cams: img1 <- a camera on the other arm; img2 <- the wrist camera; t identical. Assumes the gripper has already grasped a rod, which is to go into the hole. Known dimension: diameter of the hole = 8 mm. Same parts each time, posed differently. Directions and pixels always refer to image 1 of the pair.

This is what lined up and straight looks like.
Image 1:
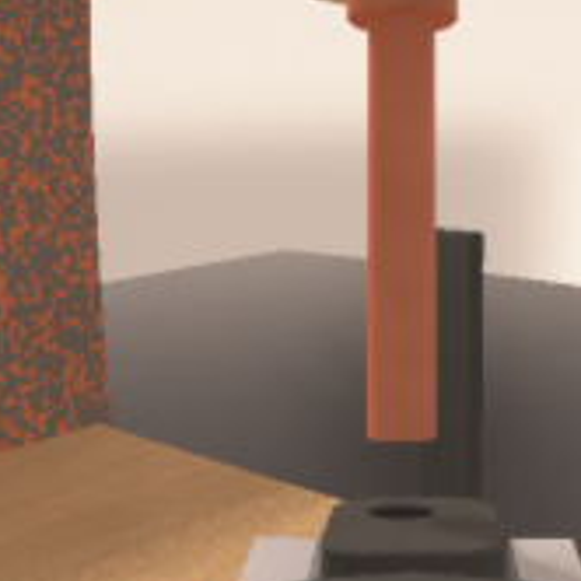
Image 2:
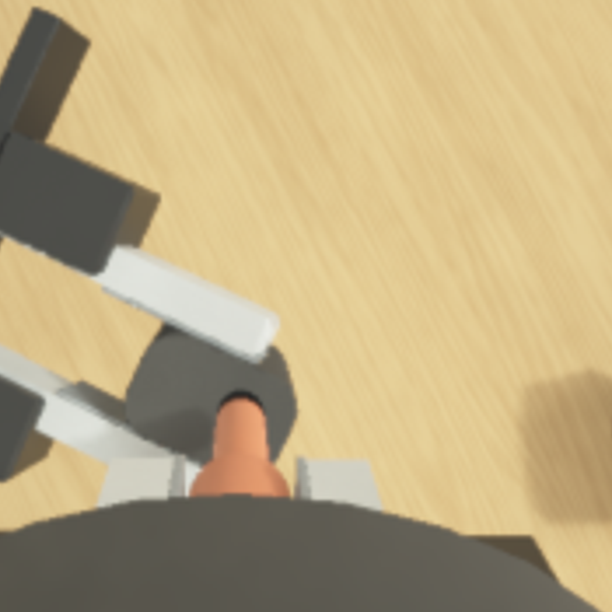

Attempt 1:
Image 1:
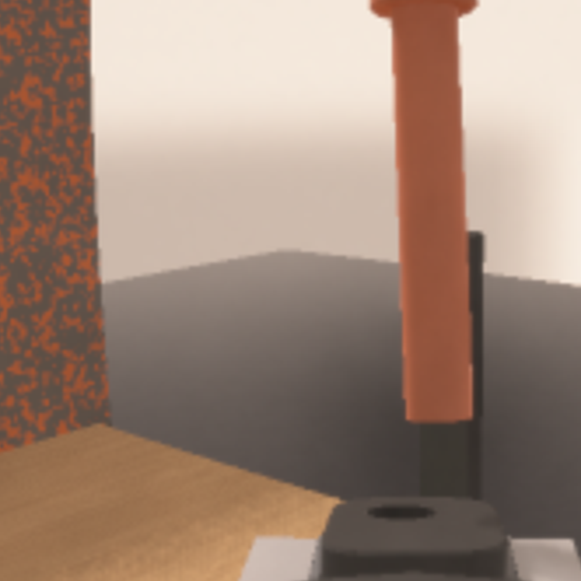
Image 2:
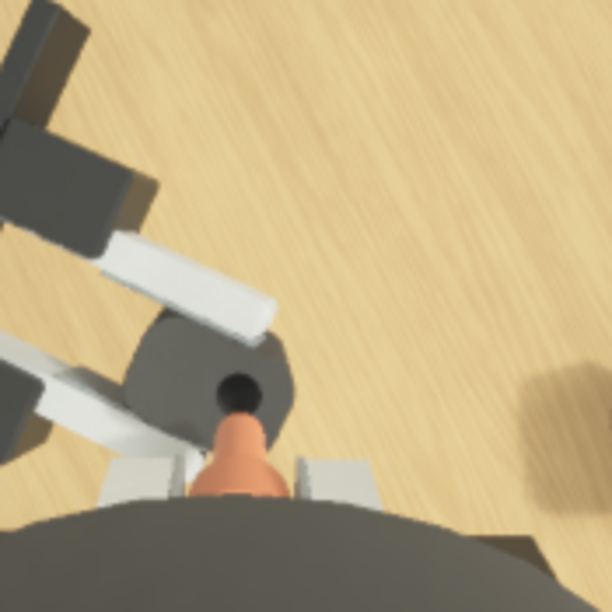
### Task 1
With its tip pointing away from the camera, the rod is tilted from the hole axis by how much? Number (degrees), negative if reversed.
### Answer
0.9
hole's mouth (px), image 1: (401, 512)
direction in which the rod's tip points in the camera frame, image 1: [0.04, 0.99, 0.09]

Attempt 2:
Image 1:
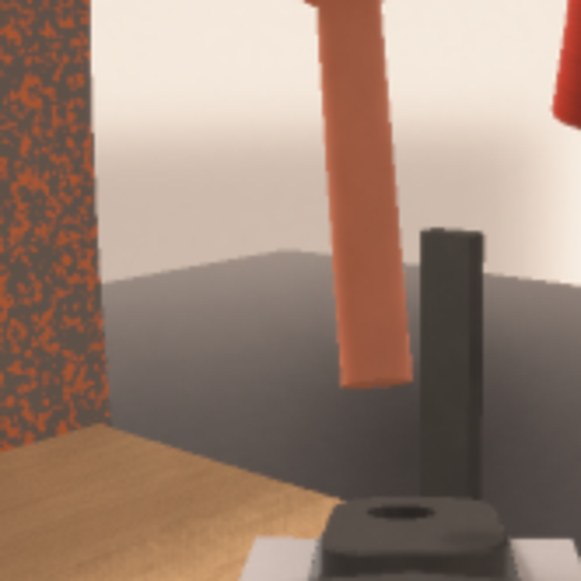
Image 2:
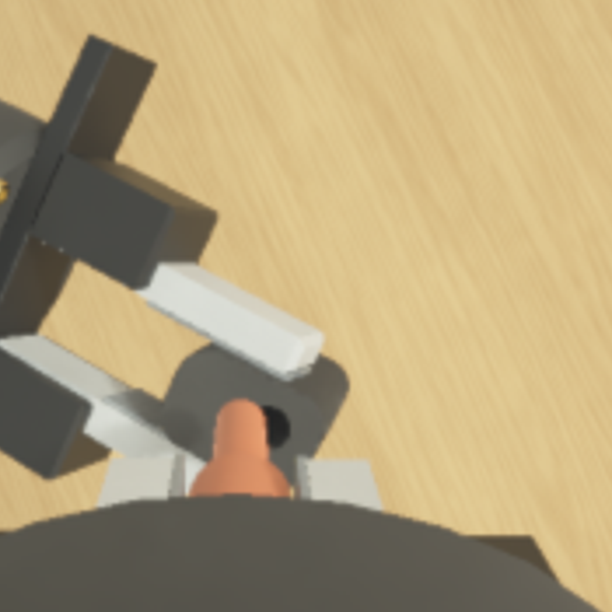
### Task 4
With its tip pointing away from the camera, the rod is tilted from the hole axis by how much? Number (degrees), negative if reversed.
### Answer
-10.4
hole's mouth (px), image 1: (401, 512)
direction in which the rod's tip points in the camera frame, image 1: [0.08, 0.99, -0.10]

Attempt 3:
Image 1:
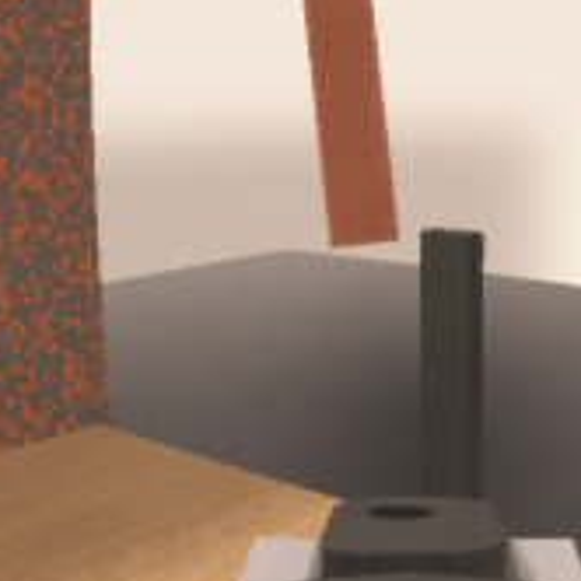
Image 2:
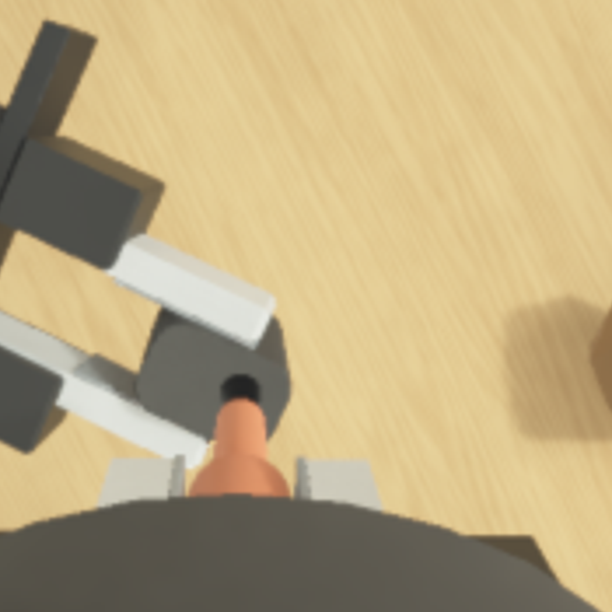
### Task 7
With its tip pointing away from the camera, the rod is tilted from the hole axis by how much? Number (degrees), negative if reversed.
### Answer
3.1
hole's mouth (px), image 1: (401, 512)
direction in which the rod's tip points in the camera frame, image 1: [0.11, 0.98, 0.13]

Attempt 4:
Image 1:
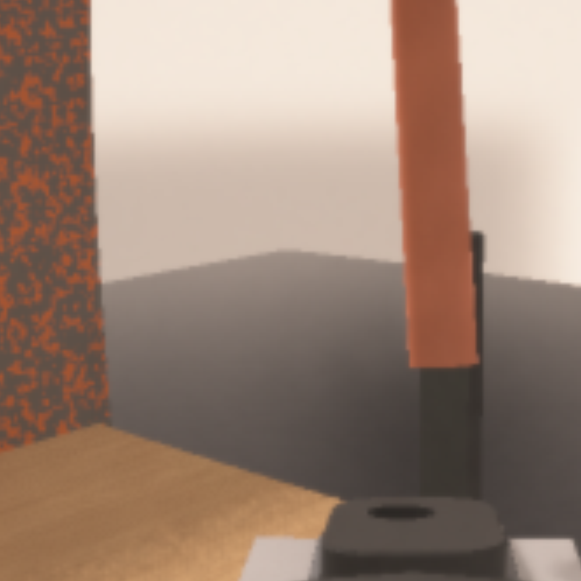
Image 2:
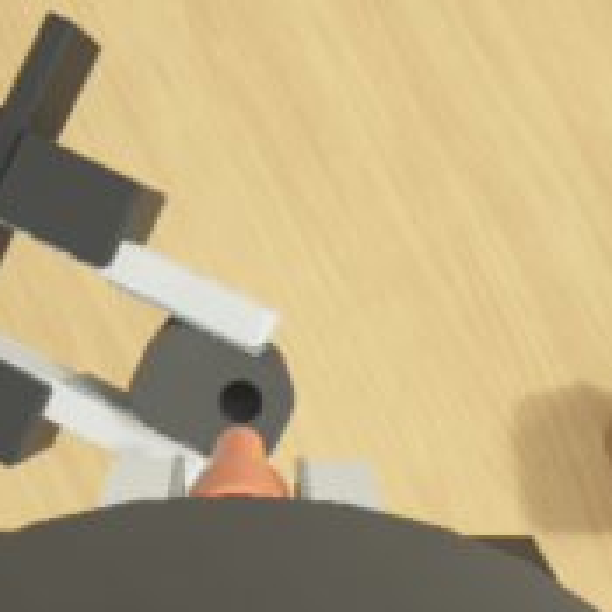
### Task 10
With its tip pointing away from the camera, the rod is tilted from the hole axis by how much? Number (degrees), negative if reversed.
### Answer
1.4
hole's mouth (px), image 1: (401, 512)
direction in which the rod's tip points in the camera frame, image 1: [0.05, 0.99, 0.10]
